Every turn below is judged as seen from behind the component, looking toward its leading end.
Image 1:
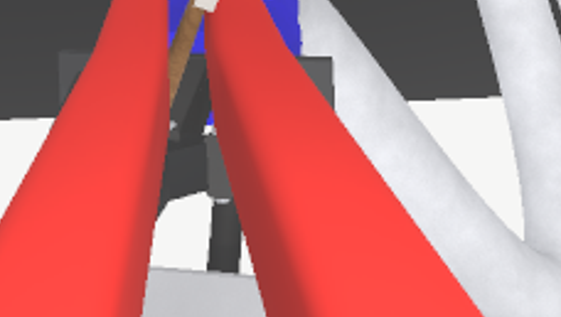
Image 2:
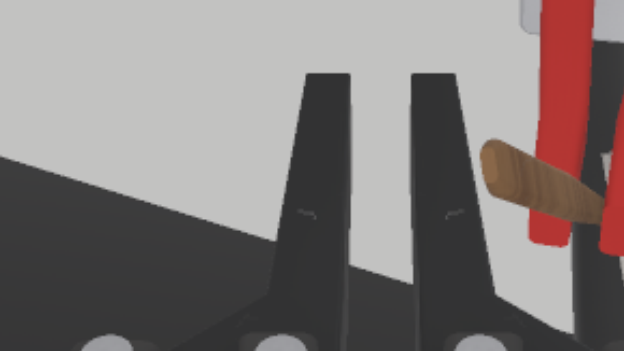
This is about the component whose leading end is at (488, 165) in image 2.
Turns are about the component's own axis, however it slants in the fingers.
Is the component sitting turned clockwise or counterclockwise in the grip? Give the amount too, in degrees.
clockwise, 17°

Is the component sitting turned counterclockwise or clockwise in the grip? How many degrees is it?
clockwise, 17°

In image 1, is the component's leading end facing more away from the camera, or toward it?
away
